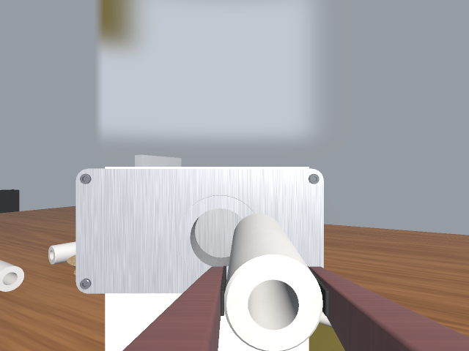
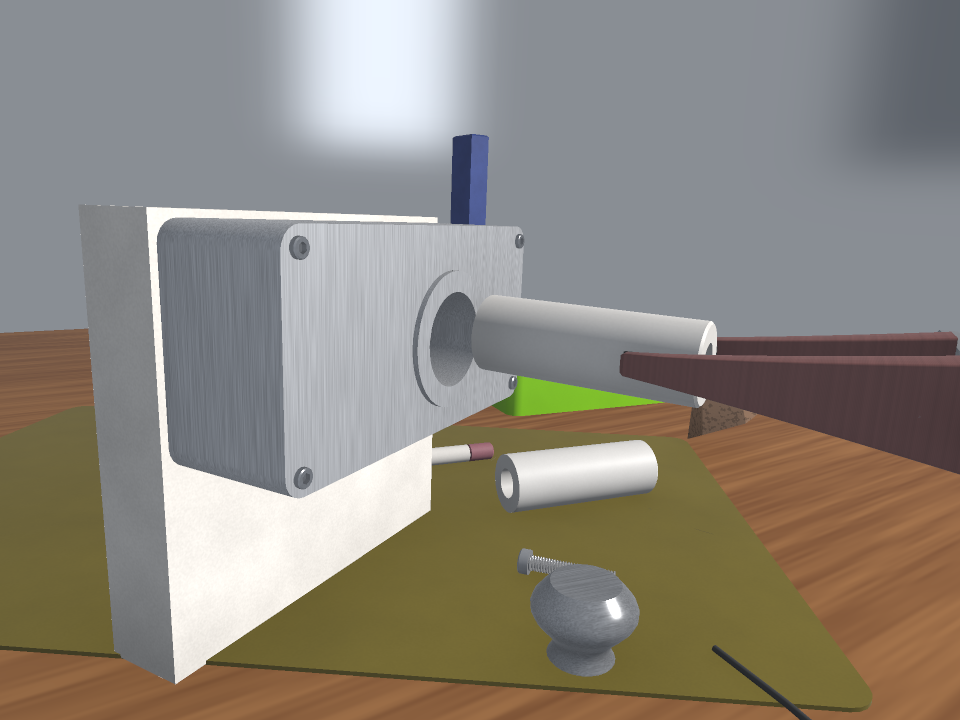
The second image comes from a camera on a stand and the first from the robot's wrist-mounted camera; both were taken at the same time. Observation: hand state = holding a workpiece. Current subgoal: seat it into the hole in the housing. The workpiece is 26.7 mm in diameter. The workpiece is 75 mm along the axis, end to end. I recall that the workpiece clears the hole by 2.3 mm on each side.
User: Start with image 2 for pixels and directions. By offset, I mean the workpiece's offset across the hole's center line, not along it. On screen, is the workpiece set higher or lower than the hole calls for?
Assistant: higher

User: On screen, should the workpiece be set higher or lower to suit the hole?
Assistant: lower

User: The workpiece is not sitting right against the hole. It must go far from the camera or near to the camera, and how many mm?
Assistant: Near to the camera, by 19.9 mm.

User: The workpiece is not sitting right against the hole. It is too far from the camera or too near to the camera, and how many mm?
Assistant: Too far from the camera, by 19.9 mm.

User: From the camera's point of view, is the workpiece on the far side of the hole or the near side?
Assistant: The far side
